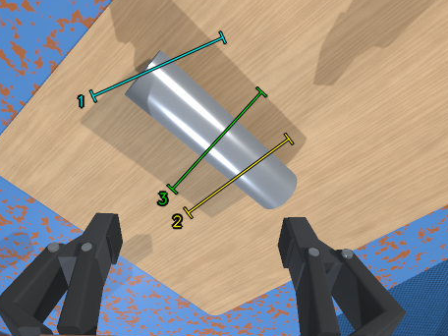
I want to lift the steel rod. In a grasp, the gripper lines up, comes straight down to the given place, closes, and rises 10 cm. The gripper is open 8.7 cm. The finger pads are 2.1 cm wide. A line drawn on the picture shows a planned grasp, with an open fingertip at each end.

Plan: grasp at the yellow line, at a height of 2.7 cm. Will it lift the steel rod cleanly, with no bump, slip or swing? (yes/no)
no
